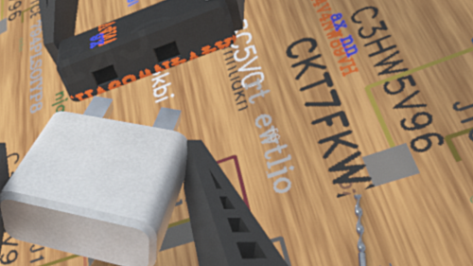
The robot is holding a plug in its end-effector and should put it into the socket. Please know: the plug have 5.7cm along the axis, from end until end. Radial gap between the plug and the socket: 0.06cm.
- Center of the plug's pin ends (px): [137, 107]
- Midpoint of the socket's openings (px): [135, 64]
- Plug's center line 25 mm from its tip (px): [112, 155]
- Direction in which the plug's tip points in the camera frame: [0.34, -0.62, 0.71]
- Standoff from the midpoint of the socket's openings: 17.5 mm
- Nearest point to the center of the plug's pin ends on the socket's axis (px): [139, 86]
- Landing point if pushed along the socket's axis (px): [133, 83]
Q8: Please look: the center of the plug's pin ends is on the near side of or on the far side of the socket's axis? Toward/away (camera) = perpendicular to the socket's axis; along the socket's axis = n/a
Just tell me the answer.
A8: Far side
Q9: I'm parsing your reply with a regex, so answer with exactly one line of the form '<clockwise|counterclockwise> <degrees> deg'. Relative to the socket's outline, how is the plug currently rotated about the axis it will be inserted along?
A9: clockwise 21 deg
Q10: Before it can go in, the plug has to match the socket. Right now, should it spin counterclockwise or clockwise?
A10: counterclockwise
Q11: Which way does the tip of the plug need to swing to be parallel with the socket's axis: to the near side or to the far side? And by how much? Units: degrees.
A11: 5° to the far side
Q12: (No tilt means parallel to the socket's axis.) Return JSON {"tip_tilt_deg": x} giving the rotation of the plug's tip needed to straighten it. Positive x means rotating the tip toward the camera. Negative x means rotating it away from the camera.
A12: {"tip_tilt_deg": -5}
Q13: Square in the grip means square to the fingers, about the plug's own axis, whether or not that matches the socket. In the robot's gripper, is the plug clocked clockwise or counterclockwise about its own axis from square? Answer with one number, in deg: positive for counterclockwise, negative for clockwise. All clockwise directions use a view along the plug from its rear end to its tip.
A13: 1
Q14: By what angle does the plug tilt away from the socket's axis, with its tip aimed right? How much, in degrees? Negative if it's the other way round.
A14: 21
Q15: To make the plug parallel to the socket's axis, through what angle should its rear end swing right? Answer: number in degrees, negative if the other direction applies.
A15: 21
